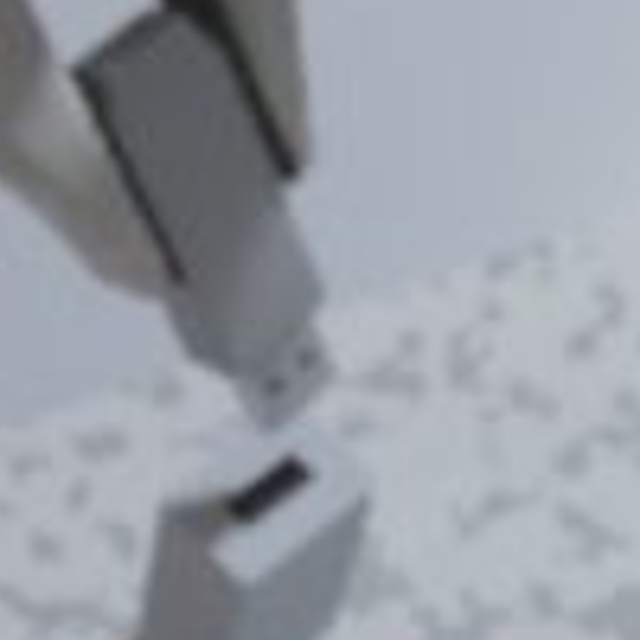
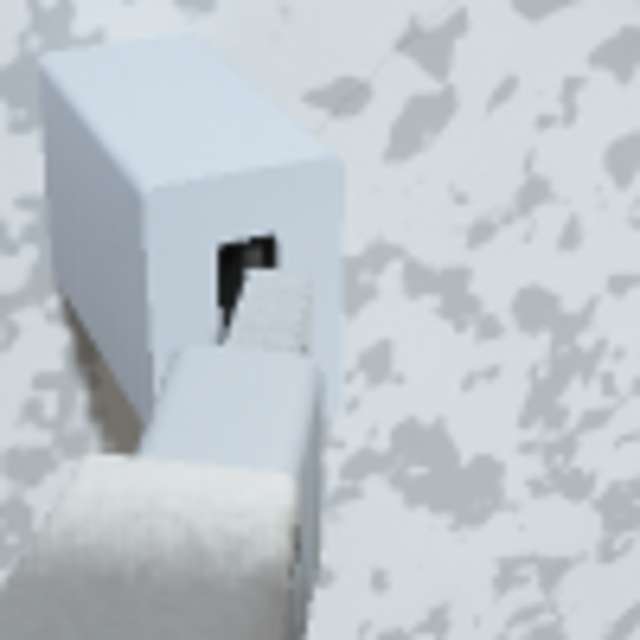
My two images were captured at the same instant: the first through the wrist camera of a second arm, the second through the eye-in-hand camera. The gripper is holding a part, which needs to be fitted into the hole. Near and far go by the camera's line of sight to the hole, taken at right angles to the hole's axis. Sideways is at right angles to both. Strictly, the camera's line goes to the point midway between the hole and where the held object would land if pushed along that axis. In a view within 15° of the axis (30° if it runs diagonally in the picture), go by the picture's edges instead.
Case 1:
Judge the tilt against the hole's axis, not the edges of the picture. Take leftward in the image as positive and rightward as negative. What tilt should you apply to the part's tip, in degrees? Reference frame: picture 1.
31°

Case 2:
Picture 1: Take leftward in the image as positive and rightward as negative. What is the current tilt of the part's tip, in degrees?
-31°

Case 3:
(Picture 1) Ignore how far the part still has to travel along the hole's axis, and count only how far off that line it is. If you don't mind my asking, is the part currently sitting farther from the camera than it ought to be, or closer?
farther

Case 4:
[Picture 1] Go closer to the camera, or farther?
Closer.

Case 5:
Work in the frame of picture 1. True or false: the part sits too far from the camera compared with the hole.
True

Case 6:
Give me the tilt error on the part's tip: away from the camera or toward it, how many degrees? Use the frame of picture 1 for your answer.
Toward the camera, 13°
